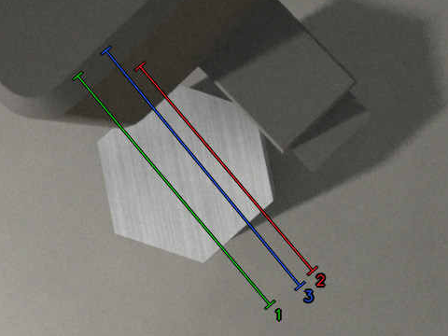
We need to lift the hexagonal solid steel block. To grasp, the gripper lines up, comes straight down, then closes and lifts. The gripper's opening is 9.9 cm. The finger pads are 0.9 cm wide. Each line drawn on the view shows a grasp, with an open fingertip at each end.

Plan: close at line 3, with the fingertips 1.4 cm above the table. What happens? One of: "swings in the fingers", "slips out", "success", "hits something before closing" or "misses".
success
